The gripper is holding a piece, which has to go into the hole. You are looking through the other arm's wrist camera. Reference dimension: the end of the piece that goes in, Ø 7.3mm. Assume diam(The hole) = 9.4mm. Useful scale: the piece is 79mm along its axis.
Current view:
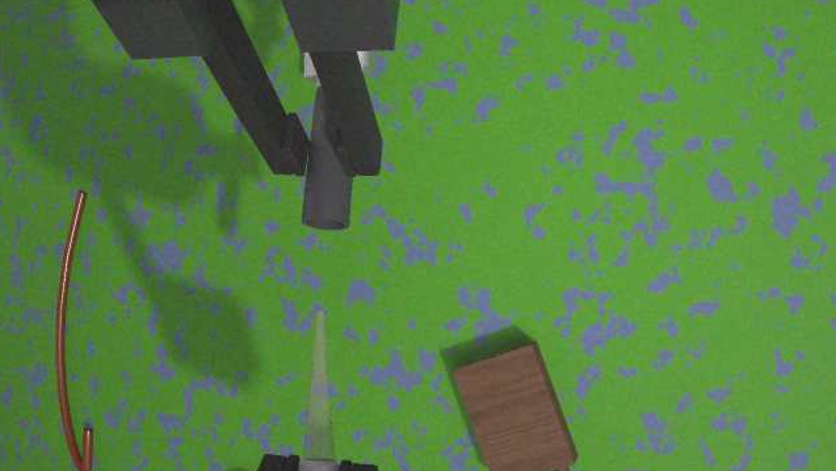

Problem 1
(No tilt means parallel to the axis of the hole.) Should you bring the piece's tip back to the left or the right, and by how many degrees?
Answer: The right, 1.7°

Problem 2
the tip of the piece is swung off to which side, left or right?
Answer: left

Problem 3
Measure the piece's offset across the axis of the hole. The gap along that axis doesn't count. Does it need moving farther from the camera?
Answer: Yes.

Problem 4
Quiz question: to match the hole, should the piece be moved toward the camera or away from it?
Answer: Away from it

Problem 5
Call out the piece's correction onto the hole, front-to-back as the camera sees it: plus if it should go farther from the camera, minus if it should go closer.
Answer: +2.9 mm
